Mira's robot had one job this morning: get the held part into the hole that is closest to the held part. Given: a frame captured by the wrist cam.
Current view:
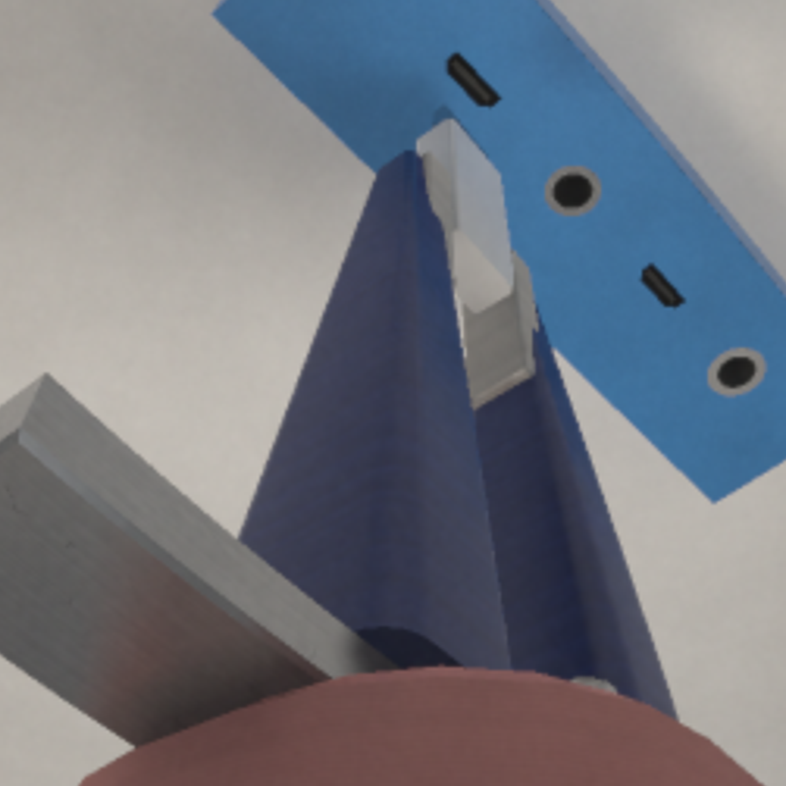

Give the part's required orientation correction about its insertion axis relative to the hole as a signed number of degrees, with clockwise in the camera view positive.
-4°
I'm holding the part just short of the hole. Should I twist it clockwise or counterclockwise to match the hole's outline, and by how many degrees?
Counterclockwise, 4 degrees.
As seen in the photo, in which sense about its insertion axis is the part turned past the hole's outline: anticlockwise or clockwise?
clockwise
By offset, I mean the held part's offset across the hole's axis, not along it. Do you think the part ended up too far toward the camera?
No
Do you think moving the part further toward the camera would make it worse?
No
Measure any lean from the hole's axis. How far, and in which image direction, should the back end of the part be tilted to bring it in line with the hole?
2° to the left
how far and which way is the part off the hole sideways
3.1 mm left
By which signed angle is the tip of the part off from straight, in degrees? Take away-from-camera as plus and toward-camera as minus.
-2°
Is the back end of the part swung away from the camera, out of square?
Yes
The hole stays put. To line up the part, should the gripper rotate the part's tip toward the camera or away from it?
Rotate the tip 2° away from the camera.
